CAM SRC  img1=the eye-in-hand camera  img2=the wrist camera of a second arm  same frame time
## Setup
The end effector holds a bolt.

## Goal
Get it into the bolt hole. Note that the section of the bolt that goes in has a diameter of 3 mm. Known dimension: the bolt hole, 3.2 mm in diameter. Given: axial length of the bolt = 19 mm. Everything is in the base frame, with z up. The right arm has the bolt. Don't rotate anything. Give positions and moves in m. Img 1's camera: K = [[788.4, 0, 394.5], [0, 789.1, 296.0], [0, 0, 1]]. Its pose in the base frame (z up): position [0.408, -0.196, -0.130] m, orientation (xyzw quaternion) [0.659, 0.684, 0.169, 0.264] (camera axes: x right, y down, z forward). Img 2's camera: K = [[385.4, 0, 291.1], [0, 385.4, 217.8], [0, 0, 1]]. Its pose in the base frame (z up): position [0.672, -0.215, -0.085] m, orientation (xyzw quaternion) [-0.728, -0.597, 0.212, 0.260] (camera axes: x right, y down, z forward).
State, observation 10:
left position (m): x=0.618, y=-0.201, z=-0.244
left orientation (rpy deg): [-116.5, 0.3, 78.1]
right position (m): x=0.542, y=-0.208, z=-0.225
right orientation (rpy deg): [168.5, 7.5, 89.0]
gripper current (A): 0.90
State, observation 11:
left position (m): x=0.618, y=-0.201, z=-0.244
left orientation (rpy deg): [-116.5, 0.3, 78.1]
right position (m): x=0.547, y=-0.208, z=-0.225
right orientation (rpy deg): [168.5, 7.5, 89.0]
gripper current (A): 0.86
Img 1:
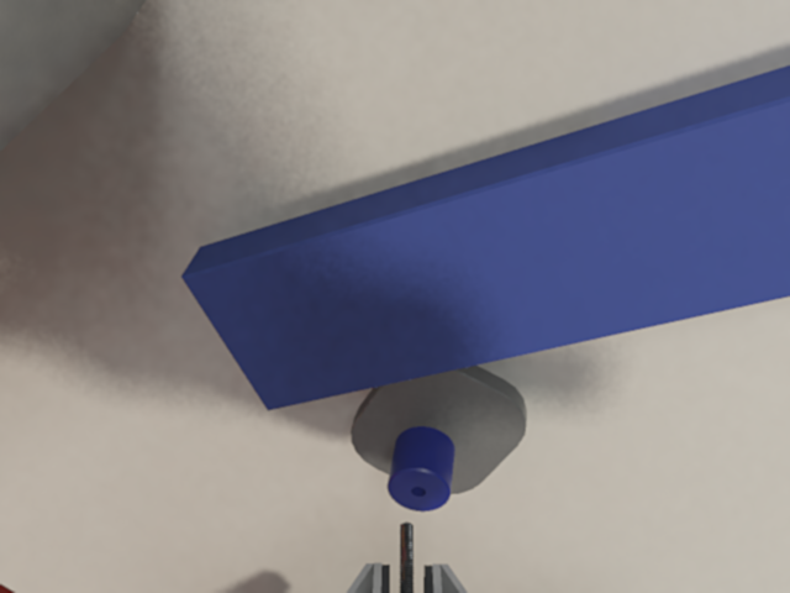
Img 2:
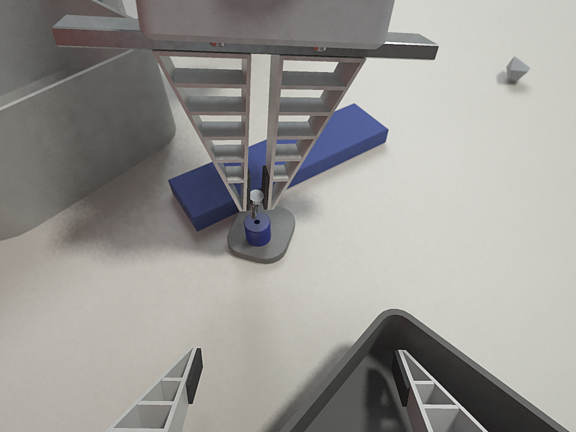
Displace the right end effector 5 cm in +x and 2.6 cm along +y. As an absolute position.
x=0.597, y=-0.182, z=-0.225

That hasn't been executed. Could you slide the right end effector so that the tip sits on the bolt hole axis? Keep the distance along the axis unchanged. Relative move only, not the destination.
x=-0.002, y=0.002, z=0.000
